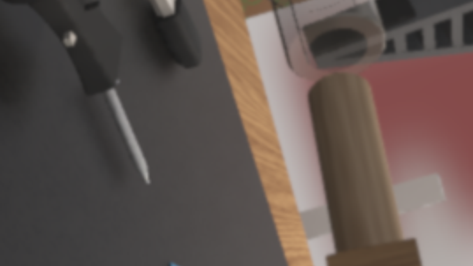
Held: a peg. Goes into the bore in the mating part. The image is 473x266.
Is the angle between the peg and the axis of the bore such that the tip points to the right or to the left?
right
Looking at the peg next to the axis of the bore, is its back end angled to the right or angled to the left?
left
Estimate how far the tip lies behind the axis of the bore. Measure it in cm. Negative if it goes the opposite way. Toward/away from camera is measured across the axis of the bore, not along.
-0.03
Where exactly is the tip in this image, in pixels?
(337, 88)
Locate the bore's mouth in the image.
(336, 50)
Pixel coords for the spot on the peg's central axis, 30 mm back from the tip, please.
(365, 222)
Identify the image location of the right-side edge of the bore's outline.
(367, 41)
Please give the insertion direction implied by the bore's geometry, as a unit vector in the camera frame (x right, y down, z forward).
[-0.27, -0.88, 0.40]
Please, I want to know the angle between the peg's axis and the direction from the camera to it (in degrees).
52 degrees
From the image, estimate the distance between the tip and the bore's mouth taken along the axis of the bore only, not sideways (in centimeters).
0.88 cm
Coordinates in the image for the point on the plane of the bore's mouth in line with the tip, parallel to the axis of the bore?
(327, 52)
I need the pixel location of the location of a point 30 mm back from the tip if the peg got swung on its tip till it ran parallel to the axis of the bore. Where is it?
(377, 222)
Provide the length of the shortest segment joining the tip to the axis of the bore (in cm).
0.19 cm
